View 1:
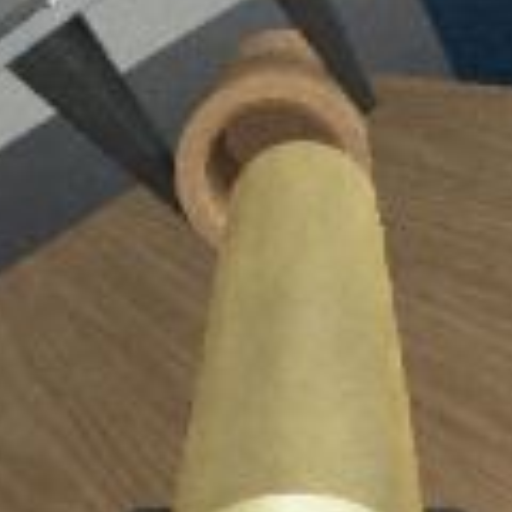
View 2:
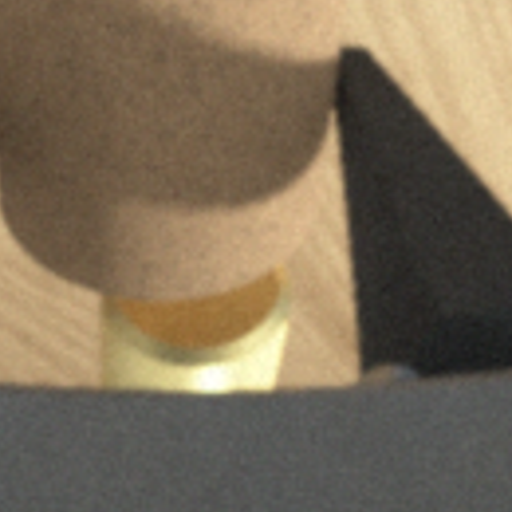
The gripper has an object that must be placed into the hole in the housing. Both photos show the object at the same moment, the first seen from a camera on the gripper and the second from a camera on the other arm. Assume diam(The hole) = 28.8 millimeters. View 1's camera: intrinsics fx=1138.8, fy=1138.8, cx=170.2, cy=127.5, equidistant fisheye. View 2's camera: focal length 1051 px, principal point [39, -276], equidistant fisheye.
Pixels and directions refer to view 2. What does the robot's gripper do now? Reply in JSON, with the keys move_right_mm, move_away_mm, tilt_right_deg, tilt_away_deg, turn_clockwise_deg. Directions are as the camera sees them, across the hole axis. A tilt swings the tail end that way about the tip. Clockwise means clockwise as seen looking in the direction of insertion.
{"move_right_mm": -5.6, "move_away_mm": -4.2, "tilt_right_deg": 2, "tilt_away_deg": -5, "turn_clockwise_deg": 0}
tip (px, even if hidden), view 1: [302, 208]
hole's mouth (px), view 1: [272, 174]
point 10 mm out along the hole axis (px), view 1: [269, 187]
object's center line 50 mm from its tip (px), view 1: [301, 330]
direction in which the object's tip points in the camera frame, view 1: [0.11, -0.30, 0.95]
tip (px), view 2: [197, 283]
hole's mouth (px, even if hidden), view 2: [159, 185]
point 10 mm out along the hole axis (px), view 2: [158, 238]
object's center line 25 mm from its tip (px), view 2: [186, 372]
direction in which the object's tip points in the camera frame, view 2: [-0.03, -0.93, -0.38]
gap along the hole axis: 23.8 mm
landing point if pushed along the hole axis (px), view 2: [203, 164]
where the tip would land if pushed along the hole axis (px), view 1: [305, 175]
